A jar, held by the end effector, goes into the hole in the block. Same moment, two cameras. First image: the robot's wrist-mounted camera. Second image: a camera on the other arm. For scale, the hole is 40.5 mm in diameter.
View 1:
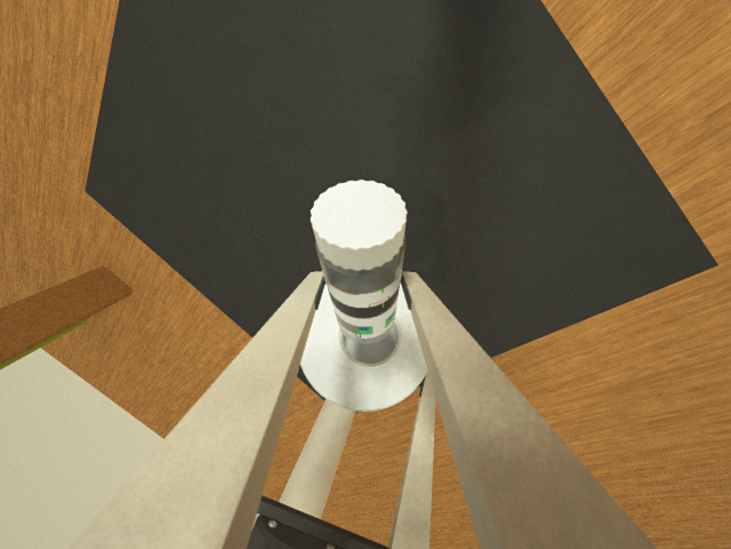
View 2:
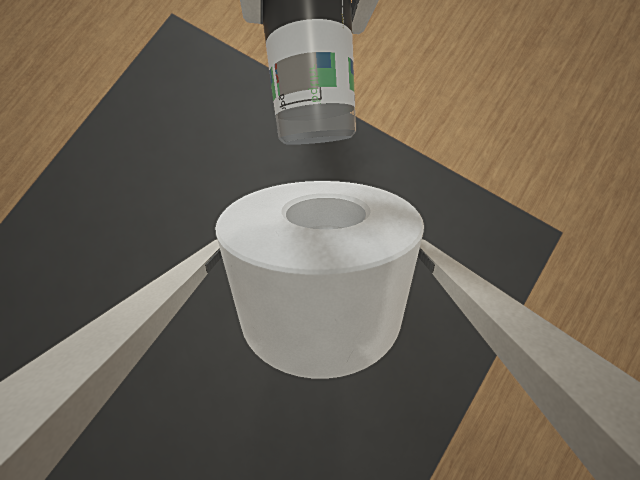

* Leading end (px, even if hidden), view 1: [366, 317]
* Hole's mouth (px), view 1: [369, 333]
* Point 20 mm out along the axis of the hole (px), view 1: [369, 329]
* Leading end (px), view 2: [317, 140]
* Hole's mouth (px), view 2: [325, 208]
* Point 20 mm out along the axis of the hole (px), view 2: [325, 168]
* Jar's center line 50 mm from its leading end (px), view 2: [305, 2]
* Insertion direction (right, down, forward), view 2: [0.01, 0.86, 0.51]
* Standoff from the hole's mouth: 31 mm
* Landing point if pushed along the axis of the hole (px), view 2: [318, 204]
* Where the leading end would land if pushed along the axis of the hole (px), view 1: [367, 325]

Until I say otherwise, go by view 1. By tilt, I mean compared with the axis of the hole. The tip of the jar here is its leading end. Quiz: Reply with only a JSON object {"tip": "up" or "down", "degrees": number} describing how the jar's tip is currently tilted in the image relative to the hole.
{"tip": "down", "degrees": 14}

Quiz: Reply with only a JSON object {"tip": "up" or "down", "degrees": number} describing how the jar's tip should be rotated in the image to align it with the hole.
{"tip": "up", "degrees": 14}

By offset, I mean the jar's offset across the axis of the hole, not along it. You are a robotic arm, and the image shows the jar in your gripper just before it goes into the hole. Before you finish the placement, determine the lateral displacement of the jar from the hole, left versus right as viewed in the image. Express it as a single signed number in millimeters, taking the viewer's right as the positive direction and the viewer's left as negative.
-2 mm

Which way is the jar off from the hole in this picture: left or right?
left

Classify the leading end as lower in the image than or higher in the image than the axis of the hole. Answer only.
Higher

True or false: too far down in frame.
False

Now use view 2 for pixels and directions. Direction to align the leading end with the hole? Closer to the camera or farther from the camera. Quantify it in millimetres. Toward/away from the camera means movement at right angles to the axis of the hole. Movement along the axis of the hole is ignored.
Closer, 5 mm

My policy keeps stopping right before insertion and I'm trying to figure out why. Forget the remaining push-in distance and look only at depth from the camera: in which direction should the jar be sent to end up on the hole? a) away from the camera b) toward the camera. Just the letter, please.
b

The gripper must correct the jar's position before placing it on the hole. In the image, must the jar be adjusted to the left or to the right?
To the right

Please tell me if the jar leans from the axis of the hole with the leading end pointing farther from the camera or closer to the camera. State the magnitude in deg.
Closer, 13 deg

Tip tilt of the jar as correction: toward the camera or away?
As correction, the tip should be tilted 13° away from the camera.
